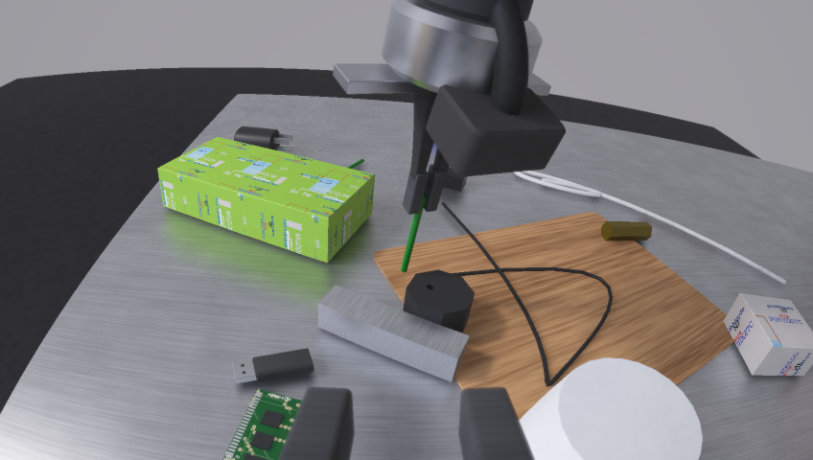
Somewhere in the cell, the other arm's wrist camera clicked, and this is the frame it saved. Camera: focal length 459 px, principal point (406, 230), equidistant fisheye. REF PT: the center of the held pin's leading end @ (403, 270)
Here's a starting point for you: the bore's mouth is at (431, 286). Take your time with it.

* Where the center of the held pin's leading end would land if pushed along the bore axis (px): (403, 271)
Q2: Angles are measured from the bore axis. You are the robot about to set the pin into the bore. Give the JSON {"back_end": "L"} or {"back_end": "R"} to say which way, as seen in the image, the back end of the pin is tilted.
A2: {"back_end": "R"}
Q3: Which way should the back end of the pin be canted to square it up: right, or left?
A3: It should be canted left.
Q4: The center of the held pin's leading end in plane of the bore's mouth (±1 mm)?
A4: Yes
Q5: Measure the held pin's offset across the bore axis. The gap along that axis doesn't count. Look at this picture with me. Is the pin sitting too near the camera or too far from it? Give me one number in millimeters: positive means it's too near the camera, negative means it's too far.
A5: -11.5 mm
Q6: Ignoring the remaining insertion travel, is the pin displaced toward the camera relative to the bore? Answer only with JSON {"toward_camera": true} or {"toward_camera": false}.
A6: {"toward_camera": false}
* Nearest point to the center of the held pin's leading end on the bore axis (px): (431, 286)
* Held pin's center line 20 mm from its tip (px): (409, 247)
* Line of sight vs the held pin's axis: 46°
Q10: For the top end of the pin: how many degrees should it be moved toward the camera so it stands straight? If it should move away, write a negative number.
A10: -7°
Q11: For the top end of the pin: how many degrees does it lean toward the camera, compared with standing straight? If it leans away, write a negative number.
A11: +7°
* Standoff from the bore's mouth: 0.4 mm
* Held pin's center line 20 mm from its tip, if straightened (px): (407, 244)
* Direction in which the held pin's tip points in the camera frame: [-0.18, 0.75, 0.63]
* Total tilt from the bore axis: 9°
